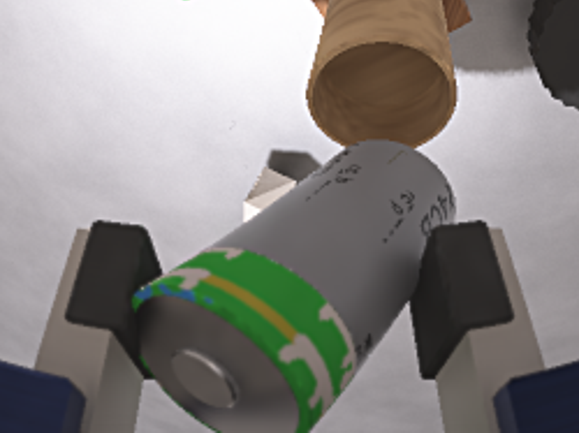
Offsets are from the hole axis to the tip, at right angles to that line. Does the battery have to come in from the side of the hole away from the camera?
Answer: Yes

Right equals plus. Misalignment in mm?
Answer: 2 mm

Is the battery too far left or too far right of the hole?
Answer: right

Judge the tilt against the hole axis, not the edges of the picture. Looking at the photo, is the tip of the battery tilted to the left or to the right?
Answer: To the right.

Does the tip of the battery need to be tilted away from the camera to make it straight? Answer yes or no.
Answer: no

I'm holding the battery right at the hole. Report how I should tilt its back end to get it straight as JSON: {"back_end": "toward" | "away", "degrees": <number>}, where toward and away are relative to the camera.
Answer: {"back_end": "away", "degrees": 17.1}

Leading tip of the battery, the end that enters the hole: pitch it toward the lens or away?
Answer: Toward the lens
